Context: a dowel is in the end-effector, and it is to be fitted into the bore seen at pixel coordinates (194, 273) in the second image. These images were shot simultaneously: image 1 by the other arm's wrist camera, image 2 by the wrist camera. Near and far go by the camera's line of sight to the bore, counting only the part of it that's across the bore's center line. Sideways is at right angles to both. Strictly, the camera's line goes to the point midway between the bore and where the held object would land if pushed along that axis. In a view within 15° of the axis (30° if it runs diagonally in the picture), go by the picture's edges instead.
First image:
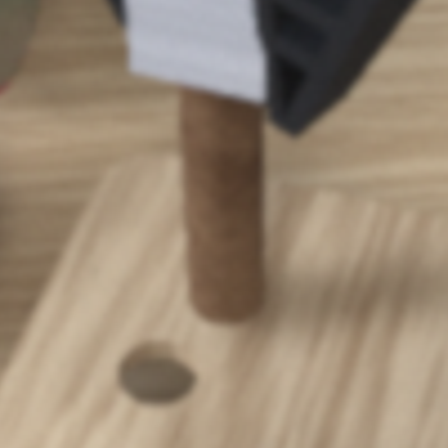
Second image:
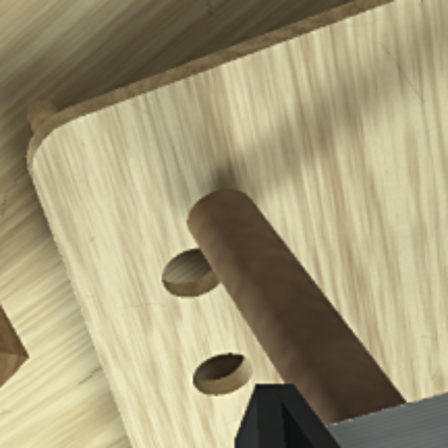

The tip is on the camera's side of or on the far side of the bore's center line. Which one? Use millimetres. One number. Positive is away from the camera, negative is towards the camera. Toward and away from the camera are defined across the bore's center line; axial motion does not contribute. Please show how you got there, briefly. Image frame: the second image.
The second image: tip at (218, 213), bore at (194, 273)
The first image: tip at (226, 299), bore at (158, 372)
Let g be the gap along the axis, d the offset away from the second image's camera, and s the offset to the right in the second image
s ≈ 8.1 mm
In the second image it looks -6.8 mm out along the axis: 0.7 g + 0.72 d - 0.02 s = -6.8
In the first image it looks 9.2 mm out along the axis: 0.59 g - 0.79 d - 0.16 s = 9.2
Solving: g = 2.4 mm, d = -11.5 mm
Final answer: -11.5
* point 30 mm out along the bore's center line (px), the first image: (145, 228)
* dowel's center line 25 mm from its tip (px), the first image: (223, 176)
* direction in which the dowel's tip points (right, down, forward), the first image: [-0.07, 0.71, 0.70]
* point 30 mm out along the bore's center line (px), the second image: (271, 404)
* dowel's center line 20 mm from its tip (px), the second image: (273, 293)
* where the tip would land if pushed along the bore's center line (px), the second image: (212, 205)
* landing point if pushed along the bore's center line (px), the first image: (227, 309)
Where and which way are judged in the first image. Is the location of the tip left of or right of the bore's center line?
right
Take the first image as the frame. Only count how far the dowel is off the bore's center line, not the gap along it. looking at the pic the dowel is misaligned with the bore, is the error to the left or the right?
to the right
